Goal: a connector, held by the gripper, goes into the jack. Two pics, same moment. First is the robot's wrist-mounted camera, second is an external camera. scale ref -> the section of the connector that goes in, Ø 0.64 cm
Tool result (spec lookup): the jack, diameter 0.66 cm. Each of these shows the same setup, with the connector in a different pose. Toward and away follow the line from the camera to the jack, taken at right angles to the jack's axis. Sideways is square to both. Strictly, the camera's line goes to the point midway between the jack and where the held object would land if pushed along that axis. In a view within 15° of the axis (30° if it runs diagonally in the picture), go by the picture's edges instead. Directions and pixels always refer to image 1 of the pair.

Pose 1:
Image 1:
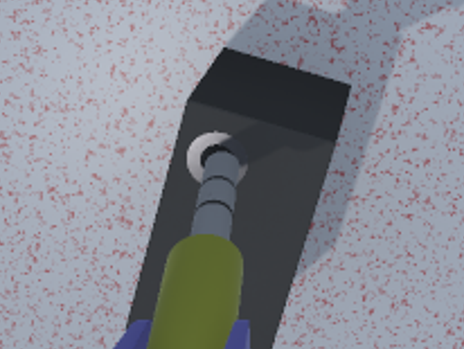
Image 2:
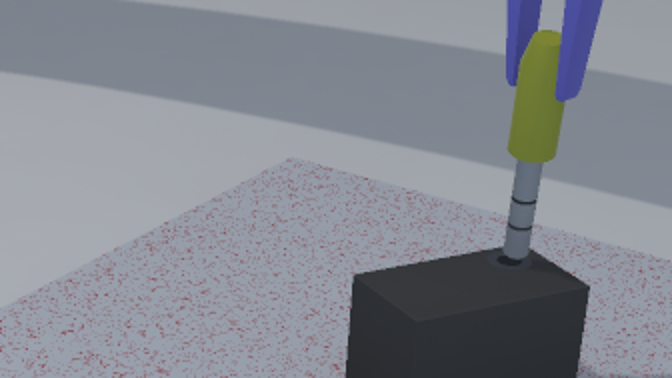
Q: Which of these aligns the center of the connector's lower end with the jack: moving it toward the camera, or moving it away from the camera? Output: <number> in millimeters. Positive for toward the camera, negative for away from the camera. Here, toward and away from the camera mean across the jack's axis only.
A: -1
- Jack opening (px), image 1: [217, 160]

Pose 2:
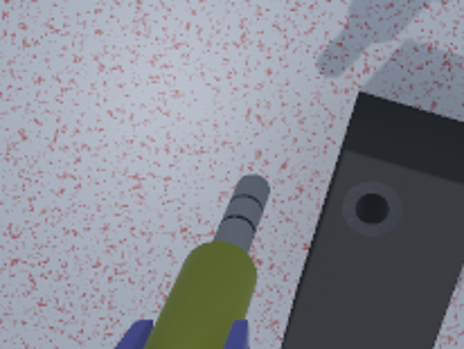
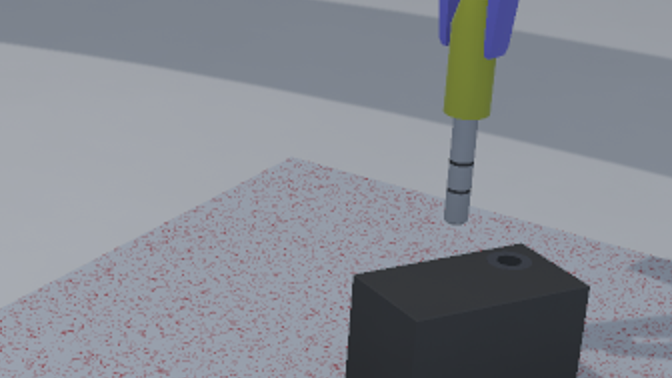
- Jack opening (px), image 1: [372, 208]

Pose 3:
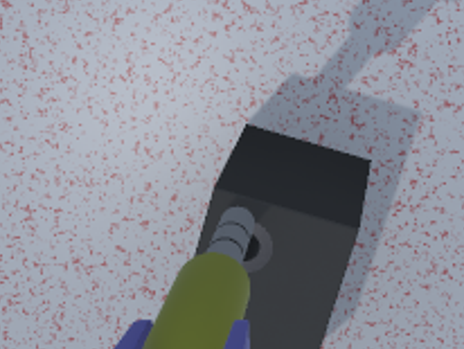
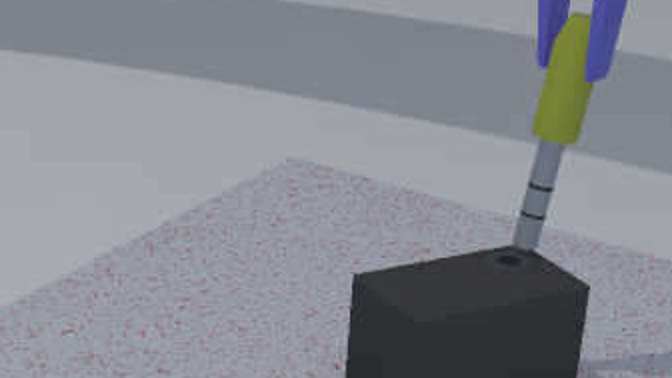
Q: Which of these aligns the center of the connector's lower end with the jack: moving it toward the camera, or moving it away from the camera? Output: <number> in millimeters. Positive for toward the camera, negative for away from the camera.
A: -6
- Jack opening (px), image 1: [243, 246]

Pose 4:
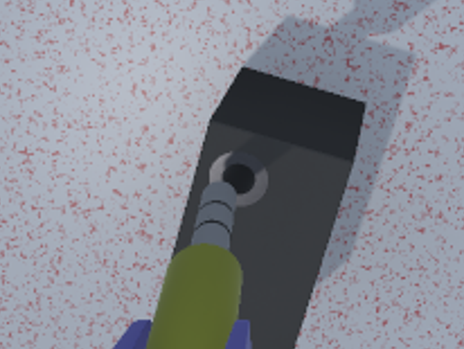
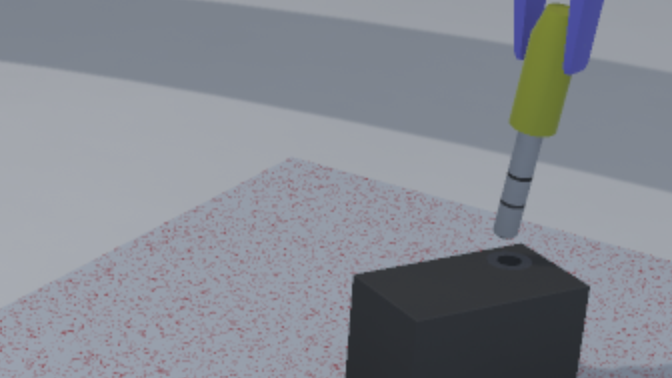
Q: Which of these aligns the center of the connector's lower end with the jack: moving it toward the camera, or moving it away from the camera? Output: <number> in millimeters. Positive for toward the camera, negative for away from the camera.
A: 1
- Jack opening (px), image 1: [238, 179]
